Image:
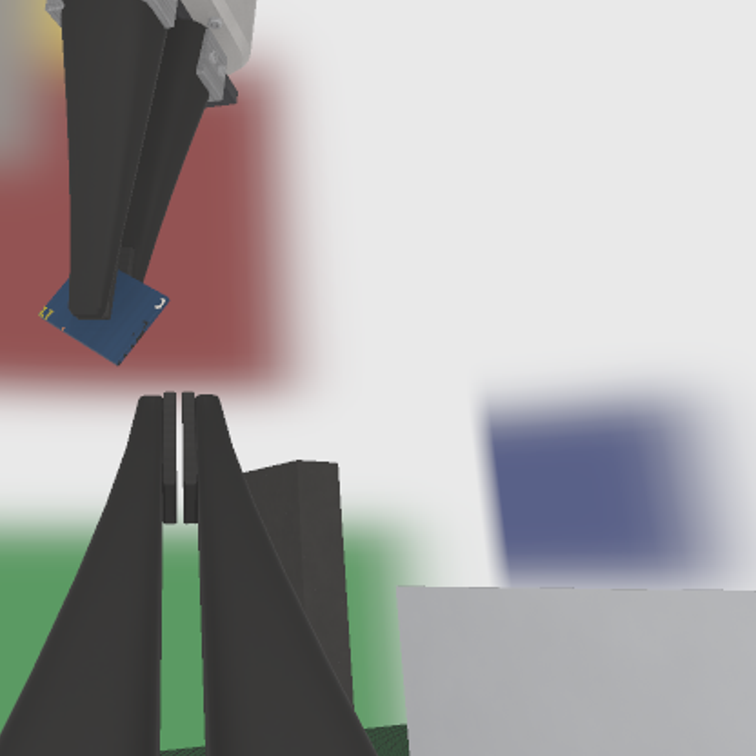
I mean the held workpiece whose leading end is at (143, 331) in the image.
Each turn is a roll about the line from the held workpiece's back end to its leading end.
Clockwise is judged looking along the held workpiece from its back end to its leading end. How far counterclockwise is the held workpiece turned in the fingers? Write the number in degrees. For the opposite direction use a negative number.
14
